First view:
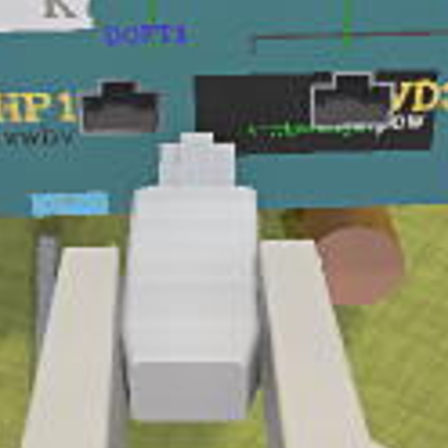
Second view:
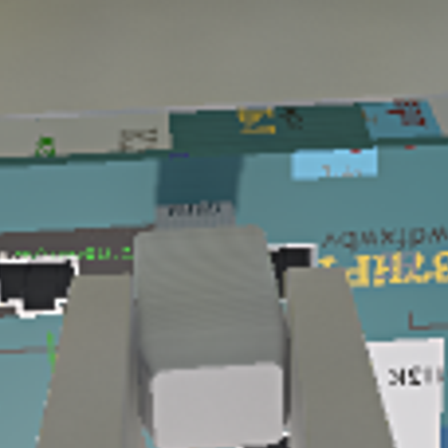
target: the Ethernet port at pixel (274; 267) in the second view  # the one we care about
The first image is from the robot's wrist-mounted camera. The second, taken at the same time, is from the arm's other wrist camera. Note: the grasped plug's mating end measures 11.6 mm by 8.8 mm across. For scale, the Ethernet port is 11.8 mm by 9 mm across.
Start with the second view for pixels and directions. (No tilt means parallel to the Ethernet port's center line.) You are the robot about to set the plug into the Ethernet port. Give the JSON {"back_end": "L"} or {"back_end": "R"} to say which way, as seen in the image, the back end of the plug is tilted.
{"back_end": "R"}

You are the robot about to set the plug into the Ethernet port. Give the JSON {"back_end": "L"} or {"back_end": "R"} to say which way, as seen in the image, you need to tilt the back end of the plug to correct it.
{"back_end": "L"}

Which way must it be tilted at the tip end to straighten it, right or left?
right

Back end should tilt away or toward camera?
away

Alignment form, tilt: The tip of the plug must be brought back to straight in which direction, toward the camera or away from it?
The tip must be brought back 4° toward the camera.

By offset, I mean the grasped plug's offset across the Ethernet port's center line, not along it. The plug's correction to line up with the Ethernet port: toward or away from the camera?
Away

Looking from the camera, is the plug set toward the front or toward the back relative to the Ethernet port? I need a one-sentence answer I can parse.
It is set toward the front.

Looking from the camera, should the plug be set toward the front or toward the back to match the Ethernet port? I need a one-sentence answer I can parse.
It should be set toward the back.

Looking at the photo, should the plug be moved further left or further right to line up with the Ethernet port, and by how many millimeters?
Further right, 11 mm

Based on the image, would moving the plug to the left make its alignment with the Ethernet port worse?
Yes
